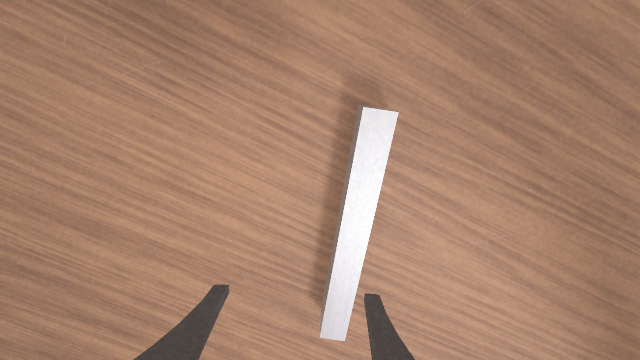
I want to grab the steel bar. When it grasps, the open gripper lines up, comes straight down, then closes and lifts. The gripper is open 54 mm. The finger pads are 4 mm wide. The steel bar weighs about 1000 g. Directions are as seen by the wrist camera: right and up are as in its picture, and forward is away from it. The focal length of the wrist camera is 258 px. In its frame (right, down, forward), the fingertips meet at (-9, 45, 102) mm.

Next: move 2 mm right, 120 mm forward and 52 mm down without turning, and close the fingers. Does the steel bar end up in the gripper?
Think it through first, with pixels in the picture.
Open fingertips: (280, 289) and (342, 293)
Their height above the table: 20 mm
Way in: a finger hits the steel bar at (348, 301).
Answer: No.

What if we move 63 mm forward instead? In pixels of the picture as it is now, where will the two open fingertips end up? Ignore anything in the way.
(264, 247) and (348, 252)

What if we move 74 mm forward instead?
(266, 242) and (345, 247)
